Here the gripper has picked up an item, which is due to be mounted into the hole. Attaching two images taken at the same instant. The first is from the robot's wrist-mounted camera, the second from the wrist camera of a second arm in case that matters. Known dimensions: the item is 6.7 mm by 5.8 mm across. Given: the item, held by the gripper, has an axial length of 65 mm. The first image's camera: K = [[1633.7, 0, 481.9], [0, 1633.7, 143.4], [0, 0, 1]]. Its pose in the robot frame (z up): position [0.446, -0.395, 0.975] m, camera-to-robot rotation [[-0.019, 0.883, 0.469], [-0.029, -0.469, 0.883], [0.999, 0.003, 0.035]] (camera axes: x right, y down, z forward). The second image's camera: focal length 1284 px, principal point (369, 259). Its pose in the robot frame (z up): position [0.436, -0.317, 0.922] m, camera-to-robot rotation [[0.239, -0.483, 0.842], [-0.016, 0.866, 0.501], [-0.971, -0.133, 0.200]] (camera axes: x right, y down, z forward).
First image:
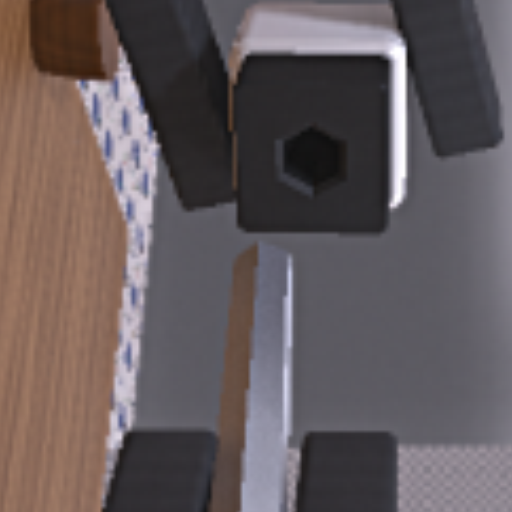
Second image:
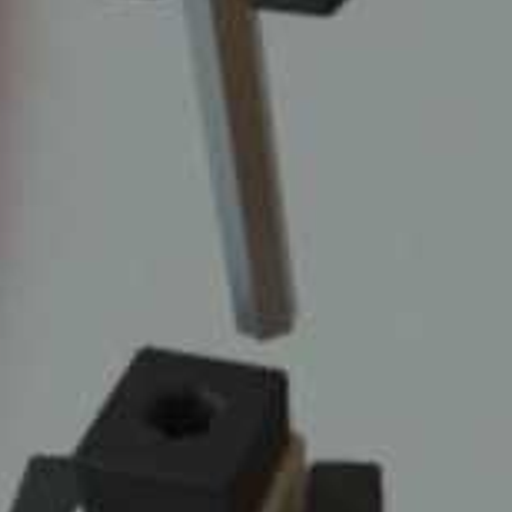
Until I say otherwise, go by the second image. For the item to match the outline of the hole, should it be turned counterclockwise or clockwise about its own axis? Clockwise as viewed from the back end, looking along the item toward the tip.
Clockwise
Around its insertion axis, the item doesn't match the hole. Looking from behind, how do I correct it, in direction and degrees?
Clockwise by 7°
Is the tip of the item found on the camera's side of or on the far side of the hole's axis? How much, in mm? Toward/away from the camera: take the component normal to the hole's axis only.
8.5 mm to the far side
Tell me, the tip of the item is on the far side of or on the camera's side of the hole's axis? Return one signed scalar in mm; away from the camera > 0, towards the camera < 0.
8.5
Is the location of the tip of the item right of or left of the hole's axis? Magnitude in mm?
9.0 mm right
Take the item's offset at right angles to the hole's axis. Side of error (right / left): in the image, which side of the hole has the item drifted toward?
Right
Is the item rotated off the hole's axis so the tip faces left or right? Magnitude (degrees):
4° right
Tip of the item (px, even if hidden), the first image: (263, 266)
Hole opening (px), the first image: (311, 160)
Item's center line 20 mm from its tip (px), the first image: (258, 360)
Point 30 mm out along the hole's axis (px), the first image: (286, 289)
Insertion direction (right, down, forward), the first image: [-0.02, -0.38, 0.93]
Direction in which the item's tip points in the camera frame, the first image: [-0.10, -0.38, 0.92]
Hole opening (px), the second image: (183, 411)
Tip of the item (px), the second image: (267, 324)
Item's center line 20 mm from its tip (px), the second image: (243, 156)
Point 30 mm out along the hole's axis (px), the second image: (154, 147)
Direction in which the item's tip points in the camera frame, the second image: [0.07, 0.82, 0.57]
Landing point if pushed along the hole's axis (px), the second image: (268, 348)
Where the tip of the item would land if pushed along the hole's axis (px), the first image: (266, 254)
